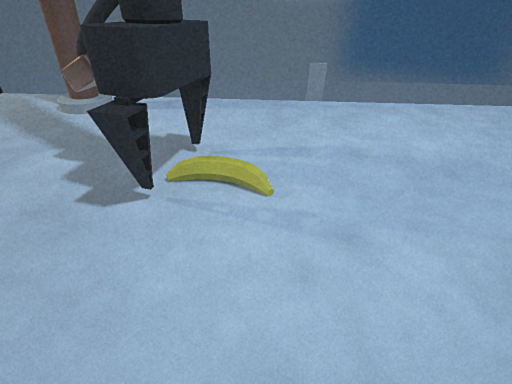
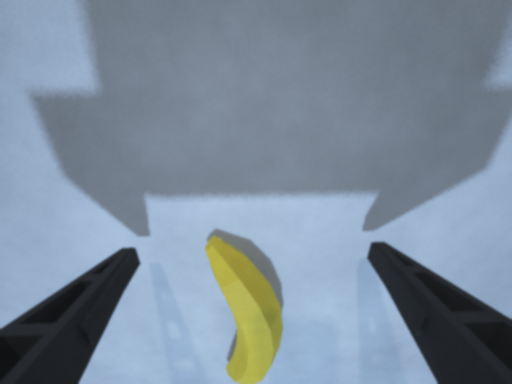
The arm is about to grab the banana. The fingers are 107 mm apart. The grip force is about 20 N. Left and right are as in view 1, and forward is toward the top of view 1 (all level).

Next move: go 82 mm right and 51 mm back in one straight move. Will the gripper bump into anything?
No.
